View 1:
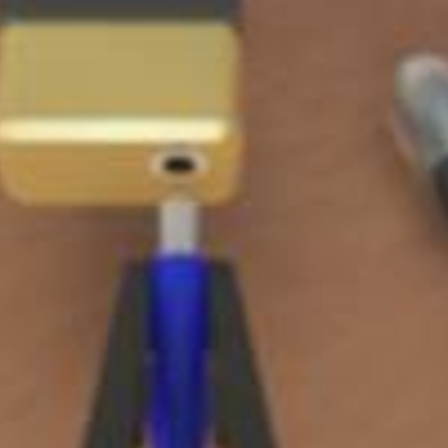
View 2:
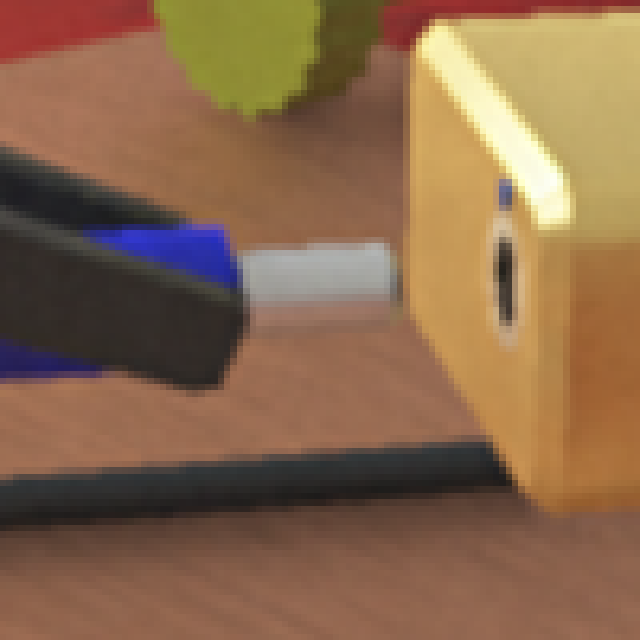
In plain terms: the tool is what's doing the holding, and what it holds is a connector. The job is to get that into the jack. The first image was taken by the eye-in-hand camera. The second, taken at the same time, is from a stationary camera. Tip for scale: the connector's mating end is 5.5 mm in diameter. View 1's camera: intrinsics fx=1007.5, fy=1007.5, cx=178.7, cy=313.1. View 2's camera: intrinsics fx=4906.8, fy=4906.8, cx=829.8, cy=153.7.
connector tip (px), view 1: [179, 202]
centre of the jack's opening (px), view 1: [179, 165]
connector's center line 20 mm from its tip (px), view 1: [179, 319]
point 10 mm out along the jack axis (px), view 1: [179, 219]
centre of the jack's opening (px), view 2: [506, 281]
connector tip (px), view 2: [397, 286]
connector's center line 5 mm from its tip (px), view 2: [319, 291]
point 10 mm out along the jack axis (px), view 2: [349, 290]
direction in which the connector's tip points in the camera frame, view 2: [0.95, -0.05, 0.29]
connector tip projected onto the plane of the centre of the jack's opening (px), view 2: [506, 280]
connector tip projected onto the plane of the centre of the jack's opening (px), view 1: [179, 164]
